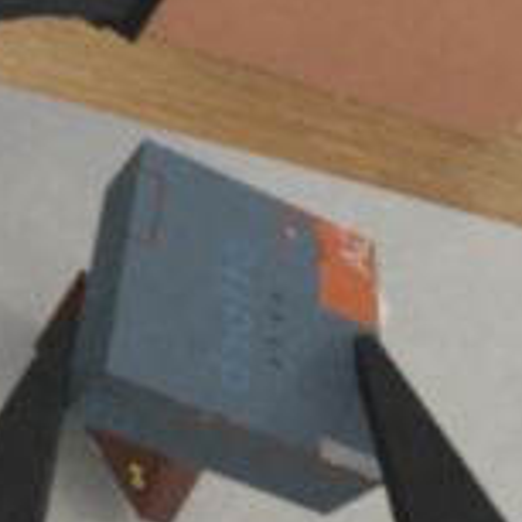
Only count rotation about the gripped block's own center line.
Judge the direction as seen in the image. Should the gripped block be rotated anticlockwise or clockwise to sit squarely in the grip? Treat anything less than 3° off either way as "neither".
Anticlockwise
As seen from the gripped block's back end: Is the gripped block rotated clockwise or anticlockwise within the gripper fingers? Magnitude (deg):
Clockwise, 27°
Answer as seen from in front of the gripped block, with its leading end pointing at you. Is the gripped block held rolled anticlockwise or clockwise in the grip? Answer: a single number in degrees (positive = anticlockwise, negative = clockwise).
+27
